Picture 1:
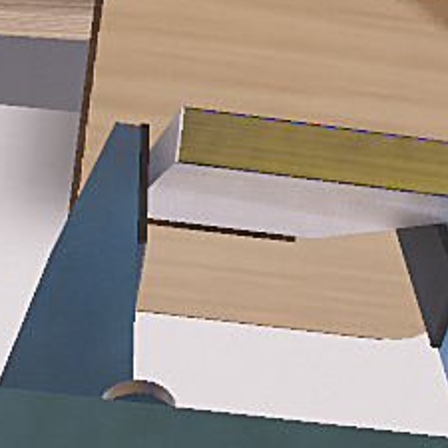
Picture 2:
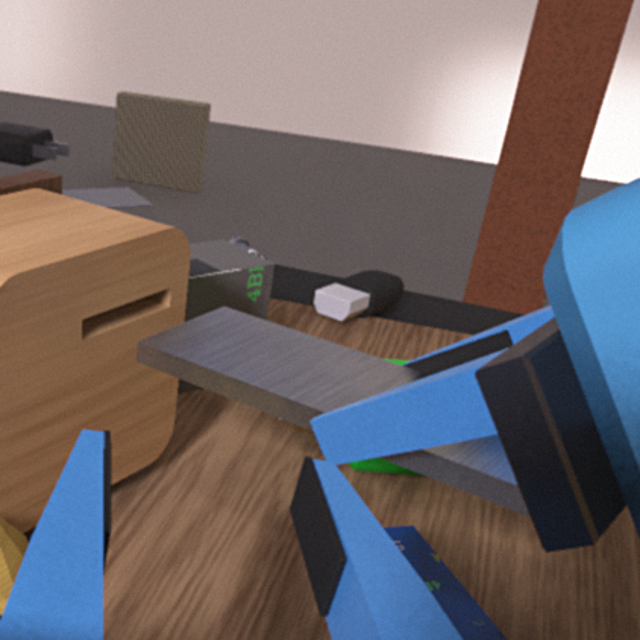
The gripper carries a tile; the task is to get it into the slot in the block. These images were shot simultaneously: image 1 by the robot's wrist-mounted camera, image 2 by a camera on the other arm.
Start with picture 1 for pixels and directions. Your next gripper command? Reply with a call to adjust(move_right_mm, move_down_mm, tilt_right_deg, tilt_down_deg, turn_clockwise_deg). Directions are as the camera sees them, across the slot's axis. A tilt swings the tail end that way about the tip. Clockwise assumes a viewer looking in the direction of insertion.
adjust(0.1, 0.2, 0, 0, 0)
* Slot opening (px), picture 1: (207, 217)
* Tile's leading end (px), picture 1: (219, 212)
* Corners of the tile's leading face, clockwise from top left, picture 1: (123, 185), (316, 209), (313, 238), (120, 214)
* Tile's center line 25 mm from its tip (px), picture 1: (244, 203)
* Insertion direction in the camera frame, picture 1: [-0.09, 0.06, 0.99]
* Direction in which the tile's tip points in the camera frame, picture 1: [-0.09, 0.06, 0.99]
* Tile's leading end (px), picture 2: (181, 332)
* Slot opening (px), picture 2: (128, 312)
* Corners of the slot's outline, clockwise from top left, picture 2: (82, 319), (171, 287), (169, 306), (81, 340)
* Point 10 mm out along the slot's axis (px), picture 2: (163, 325)
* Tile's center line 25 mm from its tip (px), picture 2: (279, 367)
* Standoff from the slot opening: 15.0 mm
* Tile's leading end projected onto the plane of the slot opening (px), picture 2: (128, 313)
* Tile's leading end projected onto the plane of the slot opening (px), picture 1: (207, 216)
